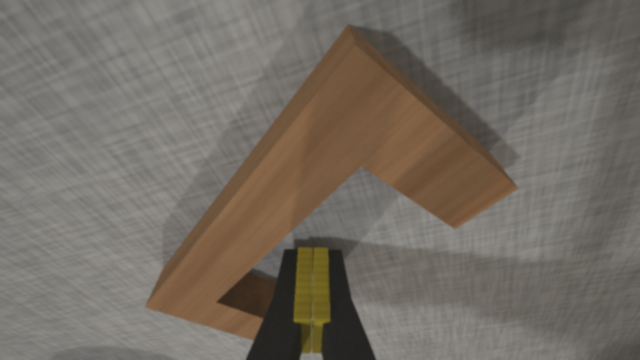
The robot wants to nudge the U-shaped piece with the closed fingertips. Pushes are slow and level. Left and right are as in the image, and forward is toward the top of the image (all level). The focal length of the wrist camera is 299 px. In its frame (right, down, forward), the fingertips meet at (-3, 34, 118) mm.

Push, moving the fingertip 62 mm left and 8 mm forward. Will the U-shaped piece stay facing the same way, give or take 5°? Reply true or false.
false

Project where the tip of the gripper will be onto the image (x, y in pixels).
(147, 254)
